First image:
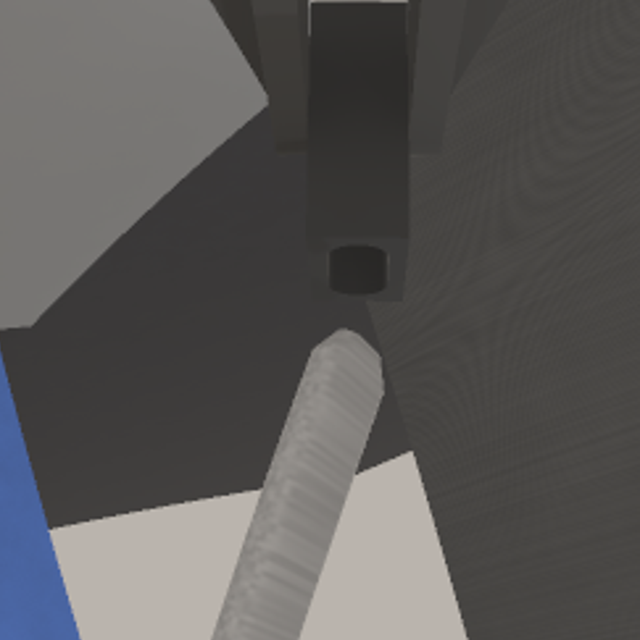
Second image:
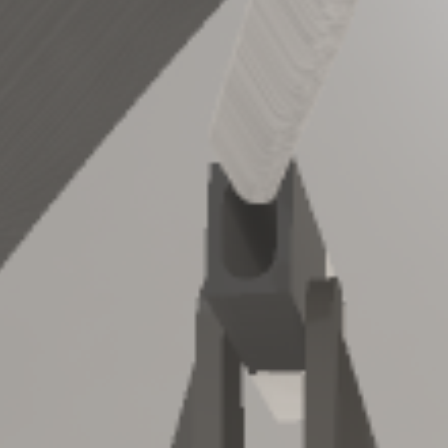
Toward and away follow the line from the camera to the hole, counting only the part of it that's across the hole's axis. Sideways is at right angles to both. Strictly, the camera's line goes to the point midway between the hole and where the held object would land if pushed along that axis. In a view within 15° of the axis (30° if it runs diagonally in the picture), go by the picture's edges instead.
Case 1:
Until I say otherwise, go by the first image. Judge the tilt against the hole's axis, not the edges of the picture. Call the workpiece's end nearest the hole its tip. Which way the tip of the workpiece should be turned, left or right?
It should be turned to the left.
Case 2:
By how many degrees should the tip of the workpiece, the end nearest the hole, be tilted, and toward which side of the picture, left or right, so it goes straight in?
18° to the left
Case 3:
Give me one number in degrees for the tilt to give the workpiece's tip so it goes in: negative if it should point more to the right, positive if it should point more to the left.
+18°
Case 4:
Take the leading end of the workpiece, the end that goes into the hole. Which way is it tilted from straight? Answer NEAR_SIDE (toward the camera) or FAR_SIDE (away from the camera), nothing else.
FAR_SIDE
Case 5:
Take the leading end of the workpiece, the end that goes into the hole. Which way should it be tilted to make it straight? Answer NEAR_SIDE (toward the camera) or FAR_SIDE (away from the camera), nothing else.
NEAR_SIDE
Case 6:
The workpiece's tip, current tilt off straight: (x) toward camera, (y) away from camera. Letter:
y
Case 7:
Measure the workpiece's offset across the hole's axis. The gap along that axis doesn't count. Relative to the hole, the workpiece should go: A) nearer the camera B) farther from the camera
A
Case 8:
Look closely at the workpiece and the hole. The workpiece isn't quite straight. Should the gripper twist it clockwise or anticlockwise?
clockwise
